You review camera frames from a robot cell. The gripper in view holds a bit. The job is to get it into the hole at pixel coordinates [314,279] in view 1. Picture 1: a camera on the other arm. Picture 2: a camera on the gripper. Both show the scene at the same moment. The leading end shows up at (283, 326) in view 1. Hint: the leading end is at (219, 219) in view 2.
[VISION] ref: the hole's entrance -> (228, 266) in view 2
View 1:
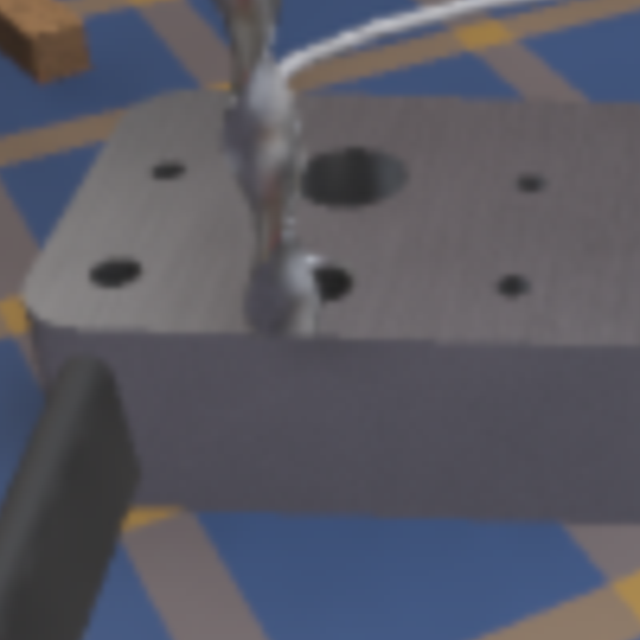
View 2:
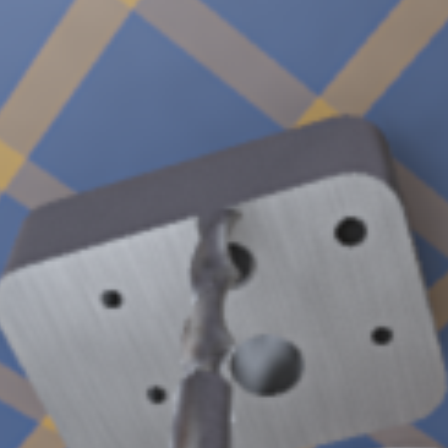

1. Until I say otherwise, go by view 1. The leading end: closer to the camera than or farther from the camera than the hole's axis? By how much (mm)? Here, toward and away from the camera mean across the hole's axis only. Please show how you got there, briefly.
View 1: leading end at (283, 326), hole at (314, 279)
View 2: leading end at (219, 219), hole at (228, 266)
Let g be the gap along the axis, d the offset away from view 1's camera, and s the offset to the right in view 1
s ≈ -4.1 mm
In view 1 it looks -4.9 mm out along the axis: 0.83 g + 0.56 d + 0.01 s = -4.9
In view 2 it looks -2.2 mm across the axis (right is positive): 0.61 d - 0.79 s = -2.2
Solving: g = 0.2 mm, d = -8.9 mm
=> 8.9 mm closer
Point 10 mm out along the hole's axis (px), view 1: (306, 208)
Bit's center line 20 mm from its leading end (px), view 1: (265, 176)
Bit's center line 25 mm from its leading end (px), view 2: (213, 289)
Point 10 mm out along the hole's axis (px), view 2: (226, 293)
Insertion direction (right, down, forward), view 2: [0.00, -0.62, 0.78]
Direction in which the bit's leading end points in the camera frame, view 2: [0.00, -0.63, 0.78]
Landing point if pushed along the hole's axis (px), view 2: (219, 218)
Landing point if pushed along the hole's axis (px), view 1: (283, 327)
